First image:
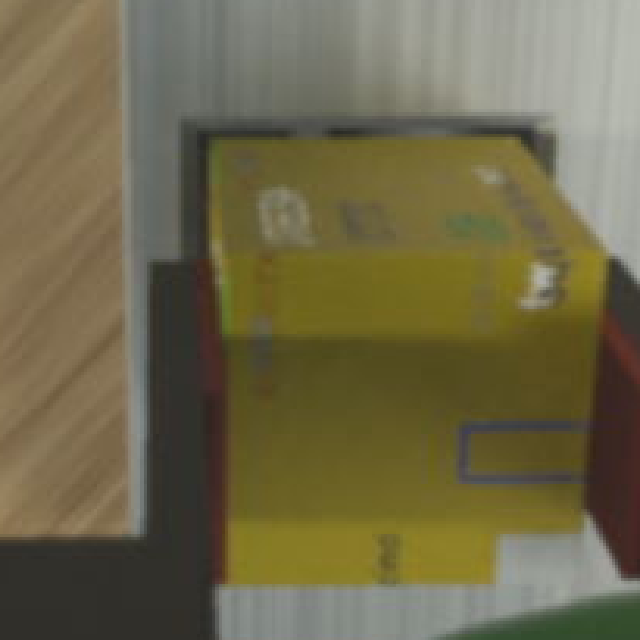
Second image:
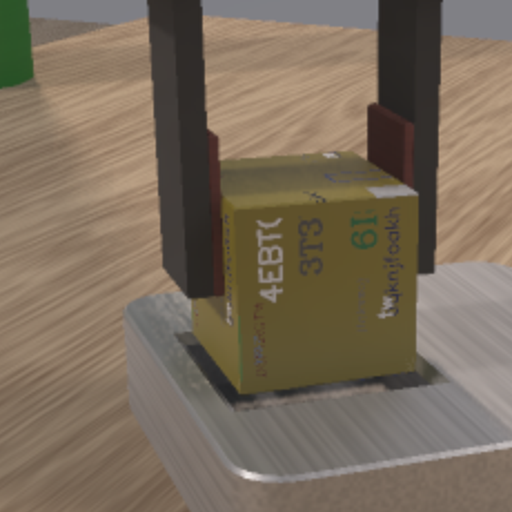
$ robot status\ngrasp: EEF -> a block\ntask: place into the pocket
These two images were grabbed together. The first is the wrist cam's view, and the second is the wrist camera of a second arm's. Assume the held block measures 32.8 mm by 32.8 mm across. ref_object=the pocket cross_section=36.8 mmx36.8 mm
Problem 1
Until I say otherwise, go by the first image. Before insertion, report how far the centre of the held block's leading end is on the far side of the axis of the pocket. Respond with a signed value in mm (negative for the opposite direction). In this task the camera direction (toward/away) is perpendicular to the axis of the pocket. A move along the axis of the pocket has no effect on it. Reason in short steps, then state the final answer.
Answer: The first image: leading end at x=358, y=278, pocket at x=363, y=291
The second image: leading end at x=301, y=353, pocket at x=307, y=357
Let g be the gap along the axis, d the offset away from the first image's camera, and s the offset to the right in the first image
s ≈ -0.1 mm
In the first image it looks -1.5 mm out along the axis: 0.42 g + 0.91 d = -1.5
In the second image it looks 0.7 mm out along the axis: 0.93 g - 0.29 d + 0.22 s = 0.7
Solving: g = 0.2 mm, d = -1.8 mm
Answer: -1.8
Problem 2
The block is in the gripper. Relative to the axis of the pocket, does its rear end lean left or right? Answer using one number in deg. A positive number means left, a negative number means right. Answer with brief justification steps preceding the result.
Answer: Leading end at x=358, y=278
30 mm back along its center line: x=402, y=408
If it were straight, that would be at x=402, y=409
The difference has a component of 0.1 px left
At about 11.08 px/mm, that's 0.1 / 11.08 = 0.0 mm
Its rear end leans asin(0.0 / 30) = 0° that way
Answer: 0
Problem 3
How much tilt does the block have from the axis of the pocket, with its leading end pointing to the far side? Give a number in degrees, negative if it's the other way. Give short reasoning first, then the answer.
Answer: Leading end at x=358, y=278
30 mm back along its center line: x=402, y=408
If it were straight, that would be at x=402, y=409
The difference has a component of 1.0 px to the near side
At about 9.9 px/mm, that's 1.0 / 9.9 = 0.1 mm
Its rear end leans asin(0.1 / 30) = 0° that way
Answer: 0
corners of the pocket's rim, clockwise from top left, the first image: x=197, y=135, x=539, y=131, x=518, y=437, x=198, y=441
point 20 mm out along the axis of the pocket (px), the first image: x=391, y=373
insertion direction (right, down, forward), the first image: [-0.01, -0.28, 0.96]
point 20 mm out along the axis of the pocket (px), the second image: x=305, y=253
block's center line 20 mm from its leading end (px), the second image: x=299, y=250
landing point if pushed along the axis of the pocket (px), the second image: x=301, y=354
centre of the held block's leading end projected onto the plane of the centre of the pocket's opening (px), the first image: x=358, y=277
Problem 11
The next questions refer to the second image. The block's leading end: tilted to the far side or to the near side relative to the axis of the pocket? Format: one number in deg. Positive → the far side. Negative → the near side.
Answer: 0
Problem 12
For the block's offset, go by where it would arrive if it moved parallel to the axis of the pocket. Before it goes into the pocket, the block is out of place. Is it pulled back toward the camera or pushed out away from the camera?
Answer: Pushed out
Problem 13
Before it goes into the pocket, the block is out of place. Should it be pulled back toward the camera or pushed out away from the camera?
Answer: Pulled back
